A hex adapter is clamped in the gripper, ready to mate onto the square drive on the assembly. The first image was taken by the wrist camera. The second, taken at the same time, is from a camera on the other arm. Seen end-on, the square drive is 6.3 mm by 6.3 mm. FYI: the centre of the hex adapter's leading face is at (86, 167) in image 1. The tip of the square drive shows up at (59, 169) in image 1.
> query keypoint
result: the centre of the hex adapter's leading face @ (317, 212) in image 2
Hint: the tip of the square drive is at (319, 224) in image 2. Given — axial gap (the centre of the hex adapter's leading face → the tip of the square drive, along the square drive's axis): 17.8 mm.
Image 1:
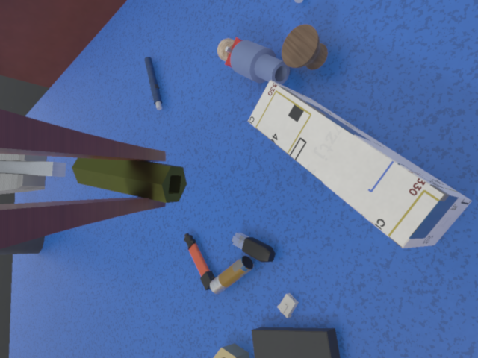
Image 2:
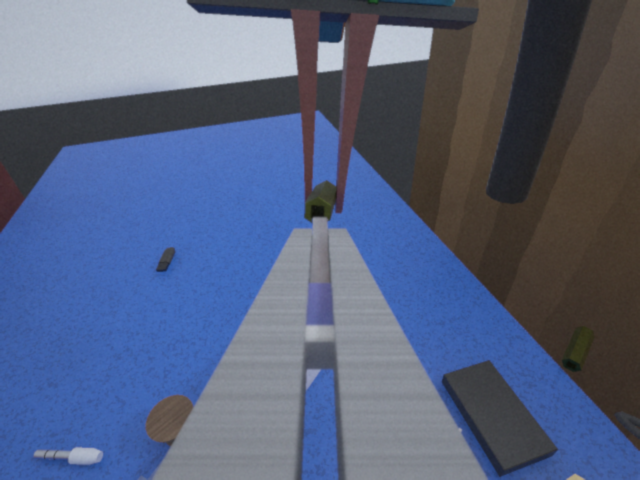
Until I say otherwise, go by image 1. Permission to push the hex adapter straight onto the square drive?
Not yet. Swing the hex adapter's tail end 6 degrees up in the image and 2 degrees toward the camera, pivoting on its leading end. Turn it 3 degrees clockwise, as seen from its tail end. Move the hex adapter 0.0012 m down in the image. Then slide it straight on.
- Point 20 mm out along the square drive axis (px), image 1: (90, 170)
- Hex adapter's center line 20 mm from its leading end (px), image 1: (122, 174)
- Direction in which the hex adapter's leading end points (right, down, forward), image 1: [-0.89, -0.15, 0.44]
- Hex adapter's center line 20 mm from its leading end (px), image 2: (321, 202)
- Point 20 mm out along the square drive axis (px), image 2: (319, 210)
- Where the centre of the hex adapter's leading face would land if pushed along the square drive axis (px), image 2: (317, 224)
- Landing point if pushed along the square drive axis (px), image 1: (59, 166)
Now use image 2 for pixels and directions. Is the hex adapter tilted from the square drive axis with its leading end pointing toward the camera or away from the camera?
Toward
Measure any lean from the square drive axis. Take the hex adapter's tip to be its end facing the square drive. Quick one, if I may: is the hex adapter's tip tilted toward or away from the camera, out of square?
Toward
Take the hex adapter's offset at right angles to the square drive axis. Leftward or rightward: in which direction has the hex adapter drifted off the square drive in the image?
Leftward
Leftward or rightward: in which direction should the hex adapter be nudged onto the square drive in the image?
Rightward
